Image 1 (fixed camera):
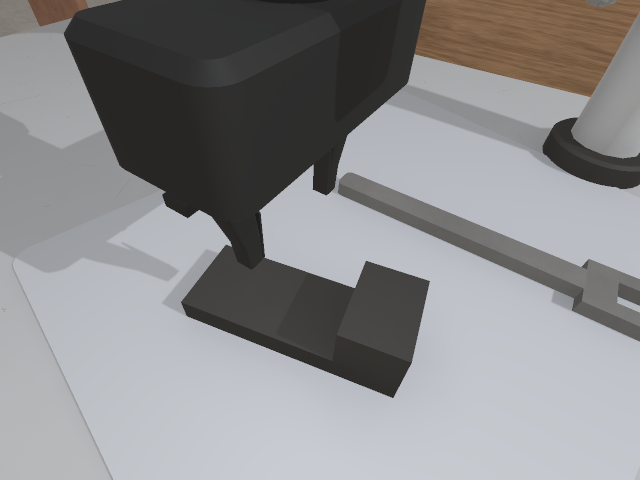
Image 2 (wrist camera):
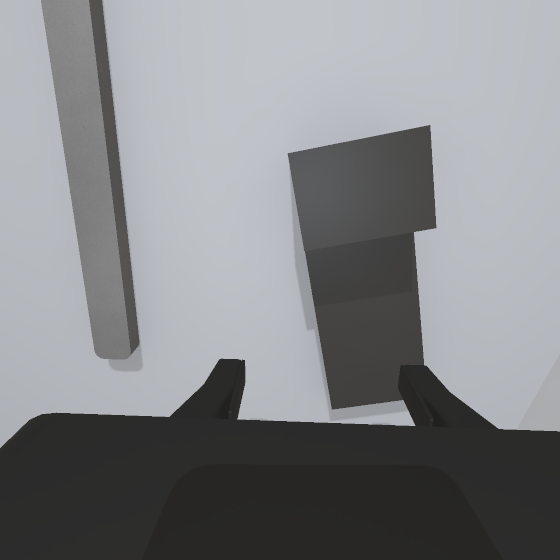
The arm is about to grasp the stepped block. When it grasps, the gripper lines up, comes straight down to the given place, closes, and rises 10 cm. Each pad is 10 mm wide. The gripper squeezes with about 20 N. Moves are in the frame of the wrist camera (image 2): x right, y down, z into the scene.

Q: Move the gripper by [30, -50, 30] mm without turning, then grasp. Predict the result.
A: A finger hits the stepped block on the way in.

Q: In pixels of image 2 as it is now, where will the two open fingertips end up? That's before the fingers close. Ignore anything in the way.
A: [317, 244] and [443, 247]

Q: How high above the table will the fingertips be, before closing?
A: 9 mm

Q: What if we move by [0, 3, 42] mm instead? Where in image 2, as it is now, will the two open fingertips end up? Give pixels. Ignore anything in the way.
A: [253, 355] and [370, 359]

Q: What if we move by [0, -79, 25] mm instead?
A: [250, 179] and [379, 181]

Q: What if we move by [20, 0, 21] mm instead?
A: [295, 359] and [429, 363]

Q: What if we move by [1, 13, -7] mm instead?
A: [246, 411] and [408, 417]

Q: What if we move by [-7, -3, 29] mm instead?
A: [235, 348] and [362, 352]

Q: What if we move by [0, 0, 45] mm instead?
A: [254, 348] and [368, 351]

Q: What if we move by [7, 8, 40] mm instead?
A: [267, 366] and [385, 370]

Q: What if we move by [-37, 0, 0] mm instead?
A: [146, 371] and [299, 376]
